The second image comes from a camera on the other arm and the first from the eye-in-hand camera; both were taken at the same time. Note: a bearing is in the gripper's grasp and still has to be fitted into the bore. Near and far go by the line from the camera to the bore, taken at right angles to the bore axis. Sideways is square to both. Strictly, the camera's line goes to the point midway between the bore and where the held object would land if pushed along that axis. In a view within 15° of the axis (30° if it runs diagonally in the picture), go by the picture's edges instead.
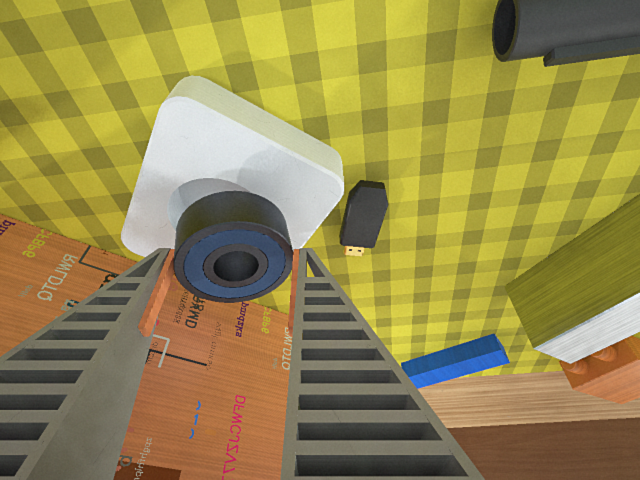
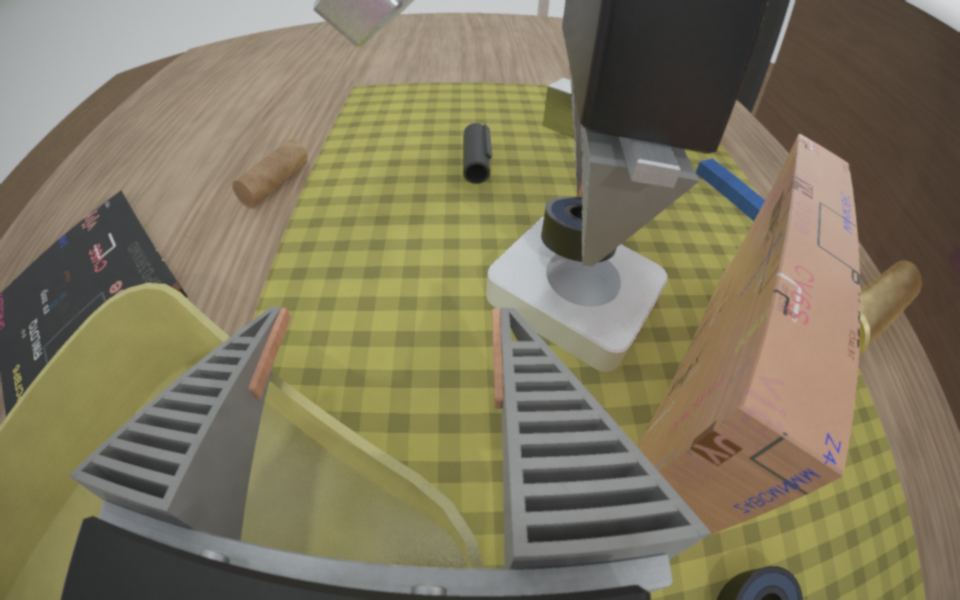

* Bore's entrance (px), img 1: (218, 219)
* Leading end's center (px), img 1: (233, 234)
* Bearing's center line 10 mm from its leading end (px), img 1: (235, 258)
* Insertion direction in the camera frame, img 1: [0.00, -0.69, 0.73]
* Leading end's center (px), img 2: (578, 241)
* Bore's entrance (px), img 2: (584, 276)
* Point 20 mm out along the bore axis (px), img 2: (594, 242)
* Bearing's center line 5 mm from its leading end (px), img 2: (581, 230)
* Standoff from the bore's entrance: 12 mm
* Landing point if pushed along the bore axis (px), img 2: (573, 261)
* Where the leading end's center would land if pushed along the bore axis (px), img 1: (240, 209)
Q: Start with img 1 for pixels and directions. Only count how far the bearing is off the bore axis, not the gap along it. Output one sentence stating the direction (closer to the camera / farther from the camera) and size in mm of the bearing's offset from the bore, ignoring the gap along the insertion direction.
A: The bearing is 7 mm closer to the camera.
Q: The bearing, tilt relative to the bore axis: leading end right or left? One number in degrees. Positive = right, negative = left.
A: -12
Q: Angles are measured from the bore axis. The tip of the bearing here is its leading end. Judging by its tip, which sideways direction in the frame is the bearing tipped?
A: Left
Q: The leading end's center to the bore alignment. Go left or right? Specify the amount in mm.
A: Left, 6 mm
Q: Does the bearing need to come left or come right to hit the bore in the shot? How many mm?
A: Left, 6 mm
